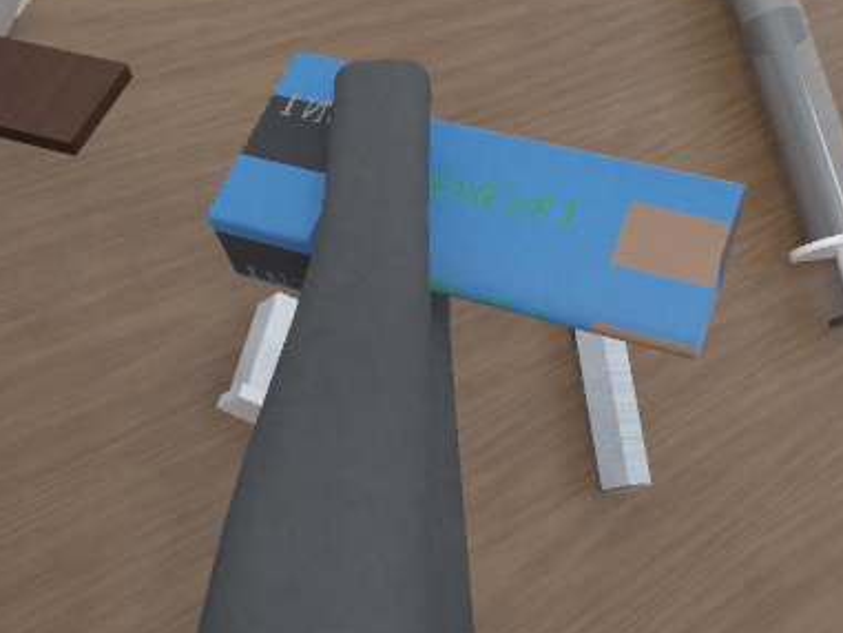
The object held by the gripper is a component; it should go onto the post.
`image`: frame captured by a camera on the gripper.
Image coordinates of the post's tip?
x=102, y=109

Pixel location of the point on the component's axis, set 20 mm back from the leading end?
x=447, y=204

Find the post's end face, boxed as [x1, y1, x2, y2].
[69, 63, 132, 156]

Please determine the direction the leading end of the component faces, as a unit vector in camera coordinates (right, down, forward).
[-0.91, -0.22, 0.34]

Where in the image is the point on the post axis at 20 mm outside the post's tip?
x=265, y=147

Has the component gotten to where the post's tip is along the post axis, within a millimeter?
no

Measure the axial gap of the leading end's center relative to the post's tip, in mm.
21

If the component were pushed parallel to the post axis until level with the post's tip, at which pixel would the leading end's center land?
x=94, y=121

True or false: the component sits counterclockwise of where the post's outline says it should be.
True.

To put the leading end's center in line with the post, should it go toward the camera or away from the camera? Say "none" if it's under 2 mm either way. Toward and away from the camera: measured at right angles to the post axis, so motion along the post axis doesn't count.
none

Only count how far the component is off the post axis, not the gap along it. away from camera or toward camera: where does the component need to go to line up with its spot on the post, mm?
away from camera, 1 mm

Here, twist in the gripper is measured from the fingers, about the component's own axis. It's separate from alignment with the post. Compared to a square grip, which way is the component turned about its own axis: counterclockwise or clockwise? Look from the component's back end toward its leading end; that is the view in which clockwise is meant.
counterclockwise

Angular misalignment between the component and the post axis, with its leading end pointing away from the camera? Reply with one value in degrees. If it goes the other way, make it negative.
+1

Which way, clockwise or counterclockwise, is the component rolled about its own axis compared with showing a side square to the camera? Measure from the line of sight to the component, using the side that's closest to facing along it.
clockwise

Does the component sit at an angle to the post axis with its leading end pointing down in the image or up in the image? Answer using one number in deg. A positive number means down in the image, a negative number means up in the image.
0
